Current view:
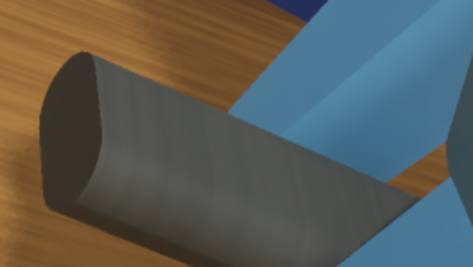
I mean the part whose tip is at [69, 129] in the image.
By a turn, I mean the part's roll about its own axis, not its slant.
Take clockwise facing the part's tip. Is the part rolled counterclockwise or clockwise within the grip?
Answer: clockwise
